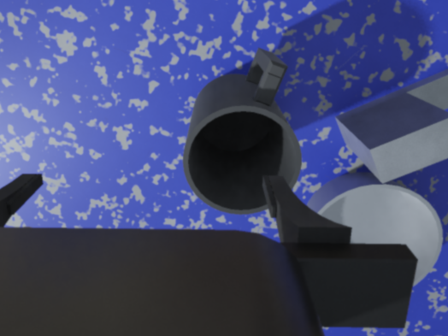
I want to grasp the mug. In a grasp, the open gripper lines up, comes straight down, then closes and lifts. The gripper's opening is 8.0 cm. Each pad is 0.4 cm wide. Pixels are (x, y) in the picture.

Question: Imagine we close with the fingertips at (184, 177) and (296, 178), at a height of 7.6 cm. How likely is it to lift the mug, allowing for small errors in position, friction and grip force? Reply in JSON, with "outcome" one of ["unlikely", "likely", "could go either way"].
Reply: {"outcome": "could go either way"}
